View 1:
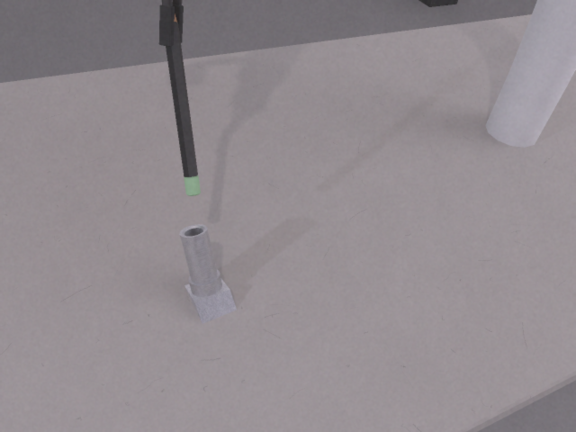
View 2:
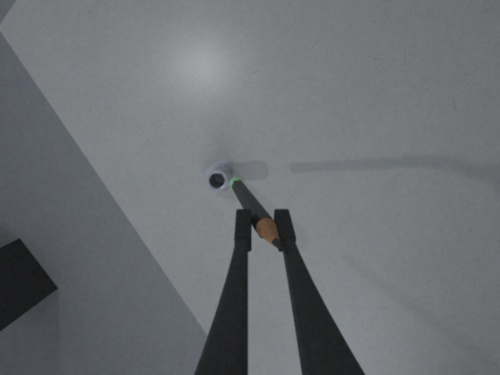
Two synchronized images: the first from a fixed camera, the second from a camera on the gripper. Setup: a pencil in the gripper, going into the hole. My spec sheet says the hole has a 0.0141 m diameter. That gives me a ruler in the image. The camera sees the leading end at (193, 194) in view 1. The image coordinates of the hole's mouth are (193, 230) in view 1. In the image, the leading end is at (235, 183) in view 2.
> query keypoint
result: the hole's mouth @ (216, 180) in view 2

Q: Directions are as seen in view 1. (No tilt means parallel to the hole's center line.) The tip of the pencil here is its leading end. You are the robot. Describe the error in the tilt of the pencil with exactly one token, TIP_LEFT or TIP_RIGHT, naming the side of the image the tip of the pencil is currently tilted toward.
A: TIP_LEFT
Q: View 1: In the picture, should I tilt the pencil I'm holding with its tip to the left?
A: No
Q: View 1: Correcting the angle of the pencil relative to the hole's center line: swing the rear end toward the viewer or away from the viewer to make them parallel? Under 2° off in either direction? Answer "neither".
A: Toward
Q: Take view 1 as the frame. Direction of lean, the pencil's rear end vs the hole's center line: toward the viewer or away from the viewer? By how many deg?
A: Away, 8°
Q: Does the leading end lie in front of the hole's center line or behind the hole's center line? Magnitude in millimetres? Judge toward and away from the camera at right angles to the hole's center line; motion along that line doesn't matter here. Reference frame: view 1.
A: Behind, 17.5 mm
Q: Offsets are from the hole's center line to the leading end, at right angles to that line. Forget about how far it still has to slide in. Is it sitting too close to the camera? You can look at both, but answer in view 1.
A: No
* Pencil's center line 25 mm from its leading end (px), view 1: (189, 161)
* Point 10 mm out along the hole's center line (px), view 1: (190, 218)
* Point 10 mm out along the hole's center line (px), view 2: (215, 182)
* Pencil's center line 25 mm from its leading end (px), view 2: (239, 188)
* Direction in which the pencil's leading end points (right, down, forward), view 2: [-0.16, -0.18, 0.97]
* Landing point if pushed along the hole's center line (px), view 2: (236, 179)
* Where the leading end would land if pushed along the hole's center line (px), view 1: (199, 219)
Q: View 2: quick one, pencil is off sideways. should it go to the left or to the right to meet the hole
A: to the left
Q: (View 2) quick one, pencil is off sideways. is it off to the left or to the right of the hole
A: to the right
